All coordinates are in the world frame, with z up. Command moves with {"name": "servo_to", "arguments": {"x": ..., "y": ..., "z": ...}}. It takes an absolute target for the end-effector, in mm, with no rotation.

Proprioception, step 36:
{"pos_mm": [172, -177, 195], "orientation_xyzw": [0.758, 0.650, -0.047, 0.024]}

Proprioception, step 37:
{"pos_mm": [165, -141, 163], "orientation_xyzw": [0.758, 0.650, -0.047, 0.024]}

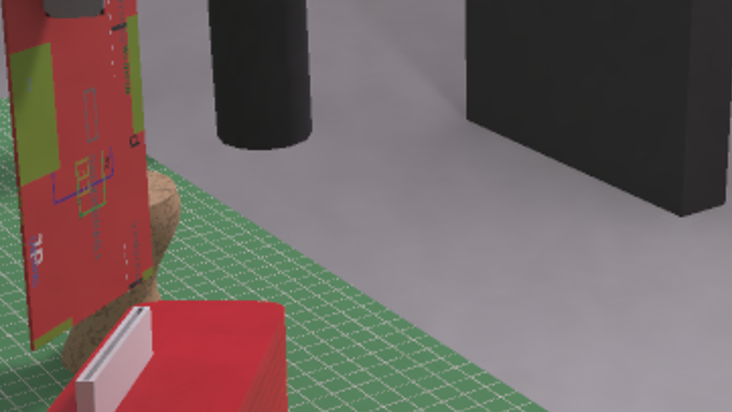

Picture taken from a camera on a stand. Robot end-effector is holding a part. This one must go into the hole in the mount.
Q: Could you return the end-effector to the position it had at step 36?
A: {"name": "servo_to", "arguments": {"x": 172, "y": -177, "z": 195}}
